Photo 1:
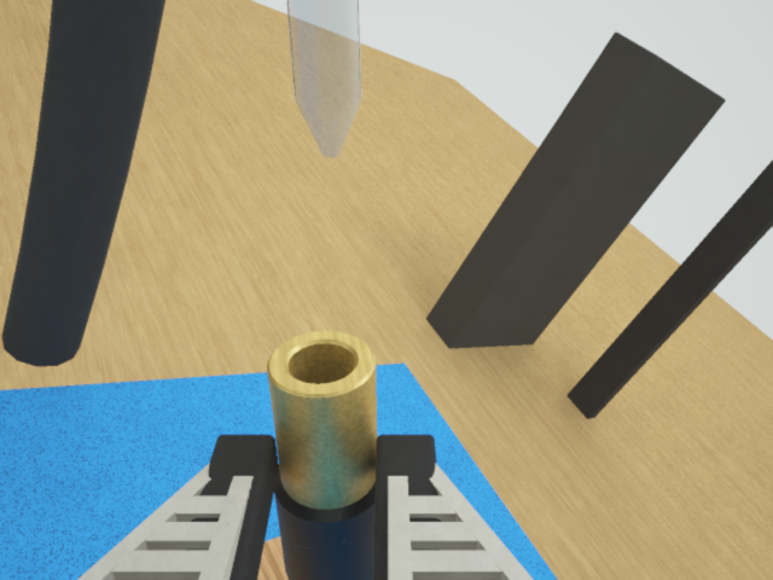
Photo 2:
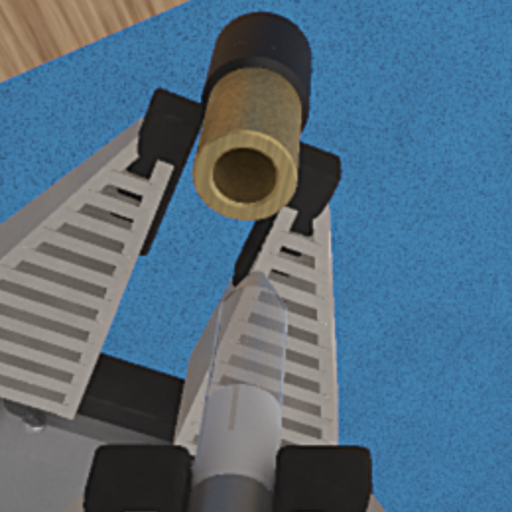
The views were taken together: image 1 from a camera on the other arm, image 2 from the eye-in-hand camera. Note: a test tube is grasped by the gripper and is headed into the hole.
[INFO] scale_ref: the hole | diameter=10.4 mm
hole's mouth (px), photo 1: (321, 360)
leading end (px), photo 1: (331, 155)
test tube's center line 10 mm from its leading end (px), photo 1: (327, 79)
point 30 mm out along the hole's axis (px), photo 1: (308, 176)
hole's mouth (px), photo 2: (244, 177)
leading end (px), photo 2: (257, 277)
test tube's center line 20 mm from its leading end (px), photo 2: (246, 379)
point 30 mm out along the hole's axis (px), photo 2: (227, 290)
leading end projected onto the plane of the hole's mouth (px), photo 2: (270, 160)
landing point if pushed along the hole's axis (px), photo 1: (340, 343)
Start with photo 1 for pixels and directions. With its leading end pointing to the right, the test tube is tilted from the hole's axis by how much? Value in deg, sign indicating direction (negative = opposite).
0
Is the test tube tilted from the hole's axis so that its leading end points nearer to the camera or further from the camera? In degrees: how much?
0°
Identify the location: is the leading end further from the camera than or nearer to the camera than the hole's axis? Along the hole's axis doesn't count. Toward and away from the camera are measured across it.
further
